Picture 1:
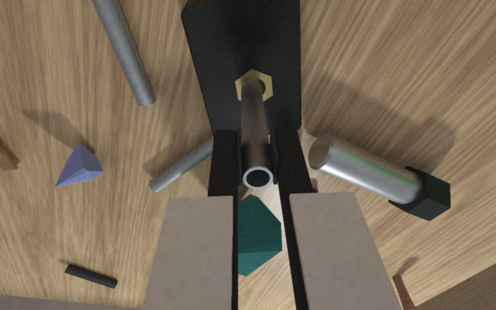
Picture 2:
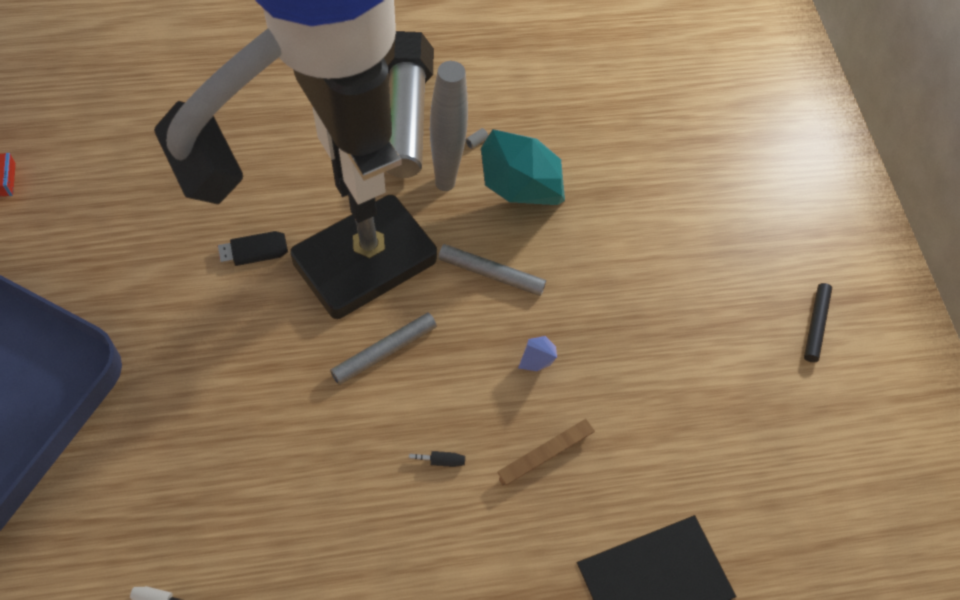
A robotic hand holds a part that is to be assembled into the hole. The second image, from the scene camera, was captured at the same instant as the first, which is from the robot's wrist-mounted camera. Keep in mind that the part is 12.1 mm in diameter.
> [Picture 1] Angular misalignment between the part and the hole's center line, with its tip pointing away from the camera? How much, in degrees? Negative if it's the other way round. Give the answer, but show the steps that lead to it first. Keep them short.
If it were straight, the part would be seen about 29° from end-on
It's seen about 25° from end-on
Its rear end leans 29 - 25 = 4° nearer to the camera, so its tip points further from the camera
So: 4
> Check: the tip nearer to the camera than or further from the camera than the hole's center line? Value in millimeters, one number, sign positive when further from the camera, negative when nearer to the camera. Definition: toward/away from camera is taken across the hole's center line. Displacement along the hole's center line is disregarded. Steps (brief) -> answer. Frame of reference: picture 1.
Picture 1: tip at (251, 89), hole at (254, 88)
Picture 2: tip at (368, 243), hole at (368, 242)
Let g be the gap along the axis, d the offset away from picture 1's camera, and s the offset to the right in picture 1
s ≈ -1.9 mm
In picture 1 it looks 0.3 mm out along the axis: 0.49 g + 0.87 d + 0.01 s = 0.3
In picture 2 it looks 0.1 mm across the axis (right is positive): 0.89 d - 0.45 s = 0.1
Solving: g = 2.2 mm, d = -0.8 mm
So: -0.8
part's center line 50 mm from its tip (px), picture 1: (254, 137)
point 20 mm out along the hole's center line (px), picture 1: (255, 106)
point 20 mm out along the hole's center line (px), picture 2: (367, 226)
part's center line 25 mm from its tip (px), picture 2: (365, 224)
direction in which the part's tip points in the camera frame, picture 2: [0.00, 0.46, 0.89]
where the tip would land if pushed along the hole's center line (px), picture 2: (369, 244)
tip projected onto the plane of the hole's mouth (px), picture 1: (251, 87)
